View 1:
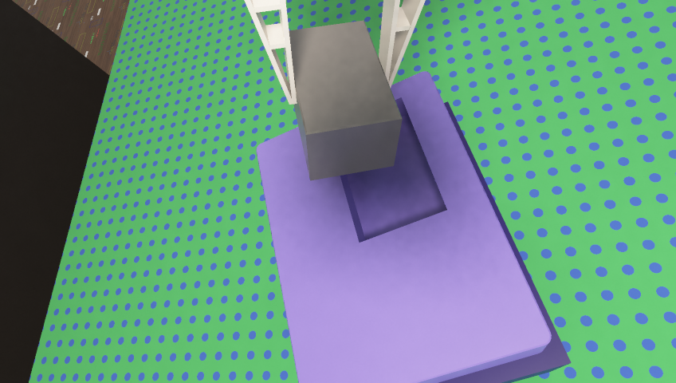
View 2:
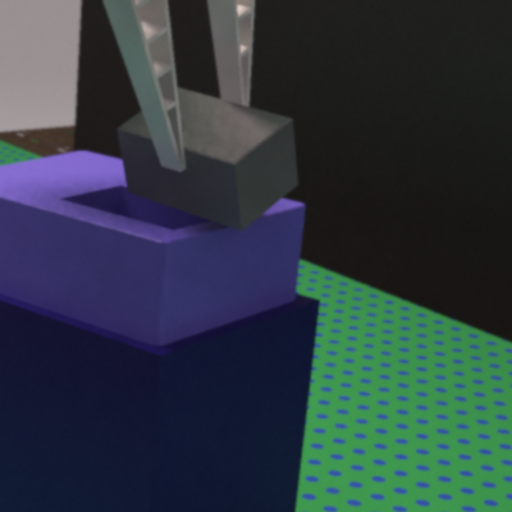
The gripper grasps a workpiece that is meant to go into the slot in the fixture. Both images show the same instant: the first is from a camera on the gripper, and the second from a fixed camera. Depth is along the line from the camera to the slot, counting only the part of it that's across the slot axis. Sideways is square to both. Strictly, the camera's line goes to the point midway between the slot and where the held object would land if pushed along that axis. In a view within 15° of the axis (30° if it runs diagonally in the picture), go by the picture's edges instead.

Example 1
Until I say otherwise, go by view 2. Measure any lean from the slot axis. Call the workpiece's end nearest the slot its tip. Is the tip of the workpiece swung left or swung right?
It's swung right.

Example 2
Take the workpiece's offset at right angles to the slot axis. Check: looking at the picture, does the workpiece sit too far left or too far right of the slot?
Too far right

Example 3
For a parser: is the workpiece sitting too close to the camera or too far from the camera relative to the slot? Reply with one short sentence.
It is too close to the camera.

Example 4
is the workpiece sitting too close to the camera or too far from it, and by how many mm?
too close to the camera, 4.9 mm

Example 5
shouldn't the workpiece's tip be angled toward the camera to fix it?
yes

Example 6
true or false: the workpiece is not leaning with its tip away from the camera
false
